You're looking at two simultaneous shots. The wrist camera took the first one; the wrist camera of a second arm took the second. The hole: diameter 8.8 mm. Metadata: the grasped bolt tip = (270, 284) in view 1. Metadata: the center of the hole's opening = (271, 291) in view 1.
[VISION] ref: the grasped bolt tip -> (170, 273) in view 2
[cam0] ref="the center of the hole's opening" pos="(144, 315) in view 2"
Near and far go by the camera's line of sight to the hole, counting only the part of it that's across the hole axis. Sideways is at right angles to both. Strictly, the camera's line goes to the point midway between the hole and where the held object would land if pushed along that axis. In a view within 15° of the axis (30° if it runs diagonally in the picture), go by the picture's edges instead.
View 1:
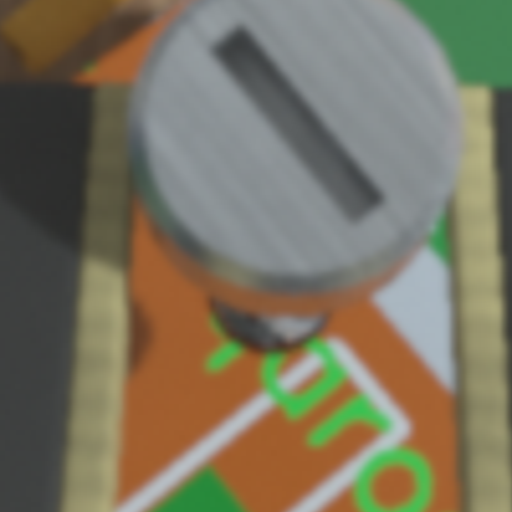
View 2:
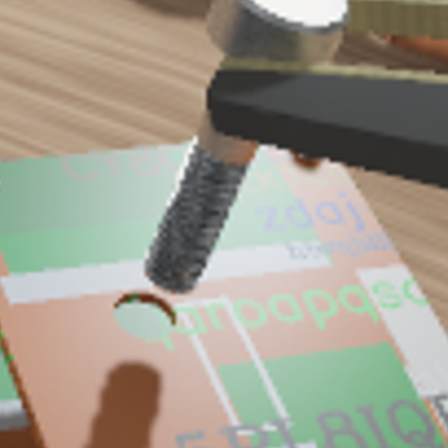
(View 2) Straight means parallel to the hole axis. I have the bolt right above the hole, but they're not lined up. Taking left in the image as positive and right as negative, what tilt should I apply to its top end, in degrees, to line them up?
6°
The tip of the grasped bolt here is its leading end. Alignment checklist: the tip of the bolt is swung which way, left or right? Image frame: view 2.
left
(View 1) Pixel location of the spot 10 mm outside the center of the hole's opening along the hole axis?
(271, 252)
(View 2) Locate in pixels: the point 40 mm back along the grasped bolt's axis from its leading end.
(269, 36)
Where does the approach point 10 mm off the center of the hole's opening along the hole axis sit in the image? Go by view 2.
(159, 263)
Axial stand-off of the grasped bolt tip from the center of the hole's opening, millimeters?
9 mm
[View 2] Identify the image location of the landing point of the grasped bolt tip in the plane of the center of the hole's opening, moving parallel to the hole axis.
(157, 320)
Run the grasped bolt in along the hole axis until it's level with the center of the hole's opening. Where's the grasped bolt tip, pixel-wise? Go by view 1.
(270, 318)
